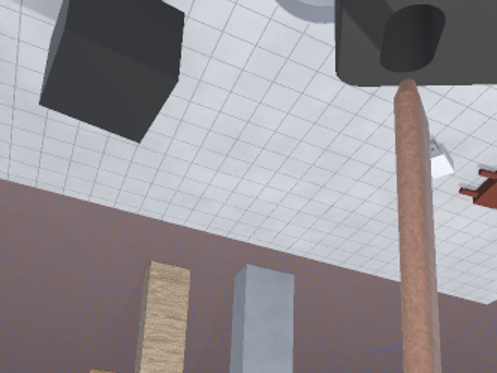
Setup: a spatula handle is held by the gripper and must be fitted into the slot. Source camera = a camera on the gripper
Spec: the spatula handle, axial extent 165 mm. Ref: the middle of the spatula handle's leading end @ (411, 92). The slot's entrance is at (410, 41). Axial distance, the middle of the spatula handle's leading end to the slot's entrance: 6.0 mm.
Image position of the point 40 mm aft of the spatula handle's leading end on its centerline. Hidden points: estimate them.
(420, 313)

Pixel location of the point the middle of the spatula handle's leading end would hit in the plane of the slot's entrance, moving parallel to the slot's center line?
(410, 60)

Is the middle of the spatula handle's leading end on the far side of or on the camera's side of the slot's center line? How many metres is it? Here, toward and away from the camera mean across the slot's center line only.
far side, 0.0053 m

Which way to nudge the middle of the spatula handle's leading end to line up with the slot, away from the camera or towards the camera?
towards

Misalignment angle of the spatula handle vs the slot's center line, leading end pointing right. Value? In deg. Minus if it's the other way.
-1

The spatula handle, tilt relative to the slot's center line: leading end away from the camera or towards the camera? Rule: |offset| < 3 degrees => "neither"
away

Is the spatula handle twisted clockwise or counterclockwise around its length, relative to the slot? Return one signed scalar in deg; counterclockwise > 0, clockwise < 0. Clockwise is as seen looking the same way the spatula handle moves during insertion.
21

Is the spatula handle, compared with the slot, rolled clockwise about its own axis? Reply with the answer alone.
no

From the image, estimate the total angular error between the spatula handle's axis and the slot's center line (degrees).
7 degrees
